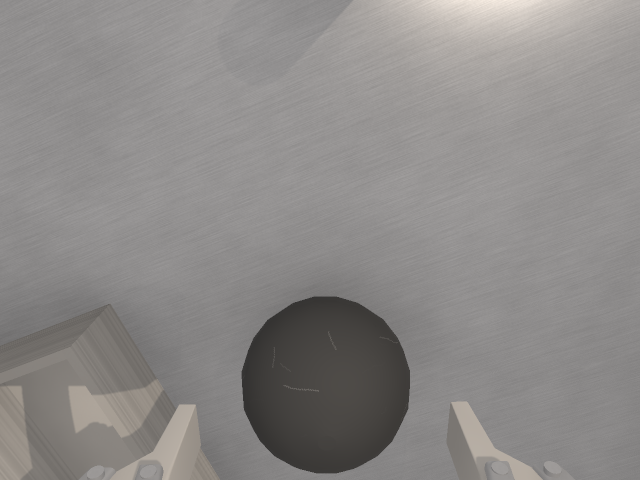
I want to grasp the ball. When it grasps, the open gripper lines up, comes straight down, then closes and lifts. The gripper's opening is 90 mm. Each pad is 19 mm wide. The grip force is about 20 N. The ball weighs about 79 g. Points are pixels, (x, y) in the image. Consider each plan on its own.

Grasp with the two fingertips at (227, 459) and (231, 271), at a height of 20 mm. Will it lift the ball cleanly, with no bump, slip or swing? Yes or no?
No

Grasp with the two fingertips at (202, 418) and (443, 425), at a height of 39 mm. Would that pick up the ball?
Yes

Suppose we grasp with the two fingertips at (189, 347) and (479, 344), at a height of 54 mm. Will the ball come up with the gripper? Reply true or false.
false

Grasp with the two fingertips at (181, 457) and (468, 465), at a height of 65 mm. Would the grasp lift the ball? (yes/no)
no

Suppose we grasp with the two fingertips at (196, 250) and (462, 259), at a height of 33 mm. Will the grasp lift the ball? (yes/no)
no

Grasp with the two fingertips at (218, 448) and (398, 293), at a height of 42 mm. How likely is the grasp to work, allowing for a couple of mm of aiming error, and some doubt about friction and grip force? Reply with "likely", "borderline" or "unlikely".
borderline
